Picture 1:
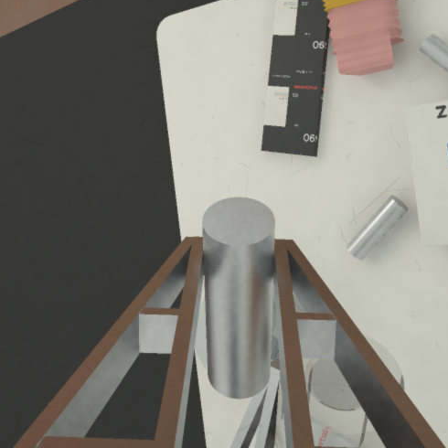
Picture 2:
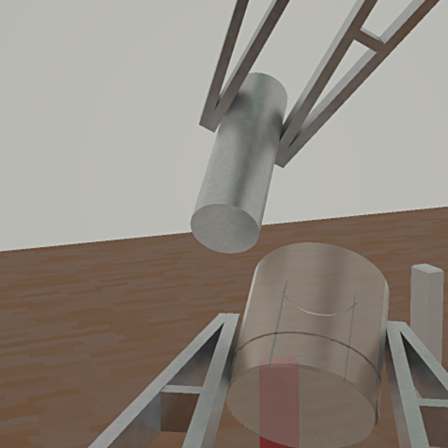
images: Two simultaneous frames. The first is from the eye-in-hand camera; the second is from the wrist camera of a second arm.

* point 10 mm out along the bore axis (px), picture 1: [346, 344]
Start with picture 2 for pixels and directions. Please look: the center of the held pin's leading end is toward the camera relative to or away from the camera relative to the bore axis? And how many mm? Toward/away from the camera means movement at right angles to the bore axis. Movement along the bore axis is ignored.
7.4 mm toward
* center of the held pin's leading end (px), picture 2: [224, 229]
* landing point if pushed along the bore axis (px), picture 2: [222, 237]
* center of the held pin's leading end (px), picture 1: [238, 372]
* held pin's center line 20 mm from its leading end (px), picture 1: [238, 298]
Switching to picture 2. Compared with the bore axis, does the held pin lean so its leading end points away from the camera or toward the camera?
toward
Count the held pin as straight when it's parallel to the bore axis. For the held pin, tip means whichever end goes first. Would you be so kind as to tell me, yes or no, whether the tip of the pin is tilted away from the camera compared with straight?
No
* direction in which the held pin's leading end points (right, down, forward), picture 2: [-0.14, 0.66, -0.74]
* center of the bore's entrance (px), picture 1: [341, 378]
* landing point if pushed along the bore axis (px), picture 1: [238, 378]
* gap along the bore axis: 2.0 mm
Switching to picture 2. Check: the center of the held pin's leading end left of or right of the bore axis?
left
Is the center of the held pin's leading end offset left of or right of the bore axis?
left
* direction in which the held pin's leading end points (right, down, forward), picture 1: [0.01, 0.83, 0.56]
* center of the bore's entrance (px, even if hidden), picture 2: [320, 288]
